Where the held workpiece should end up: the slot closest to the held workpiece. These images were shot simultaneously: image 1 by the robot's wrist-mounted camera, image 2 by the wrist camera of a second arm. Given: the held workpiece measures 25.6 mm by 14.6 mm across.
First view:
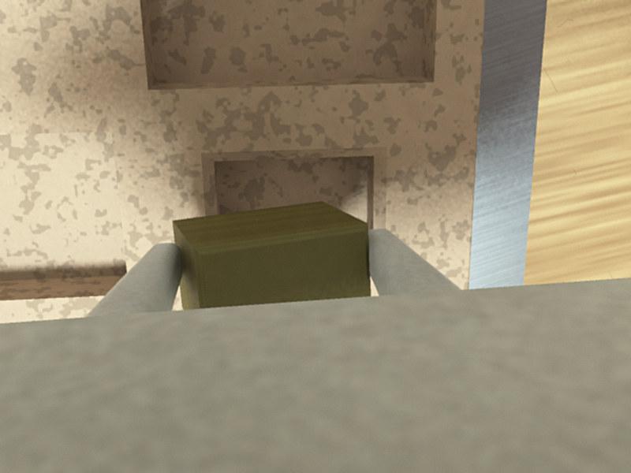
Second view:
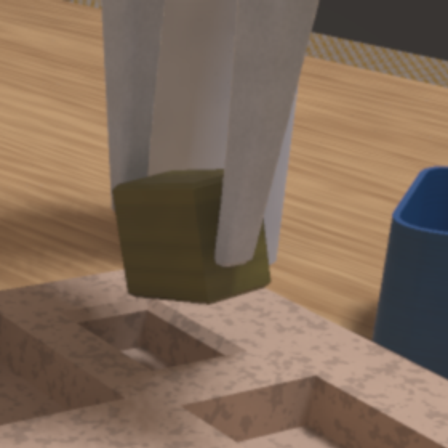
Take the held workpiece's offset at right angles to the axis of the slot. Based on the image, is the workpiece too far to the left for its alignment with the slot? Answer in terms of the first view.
Yes
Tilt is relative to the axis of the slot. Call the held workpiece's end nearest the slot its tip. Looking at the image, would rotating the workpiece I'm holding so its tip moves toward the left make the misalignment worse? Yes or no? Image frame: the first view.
Yes
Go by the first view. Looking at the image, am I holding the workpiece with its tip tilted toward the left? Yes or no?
Yes
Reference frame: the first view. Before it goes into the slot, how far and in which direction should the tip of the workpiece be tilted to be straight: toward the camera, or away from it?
5° toward the camera
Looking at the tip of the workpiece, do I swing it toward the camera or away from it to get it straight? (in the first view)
Toward
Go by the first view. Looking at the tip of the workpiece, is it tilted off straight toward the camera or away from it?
Away
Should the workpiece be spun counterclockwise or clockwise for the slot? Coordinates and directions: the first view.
Clockwise
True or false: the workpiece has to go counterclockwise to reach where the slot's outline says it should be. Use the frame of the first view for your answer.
False.
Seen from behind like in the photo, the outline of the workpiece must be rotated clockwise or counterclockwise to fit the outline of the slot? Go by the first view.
clockwise
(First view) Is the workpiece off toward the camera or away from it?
away
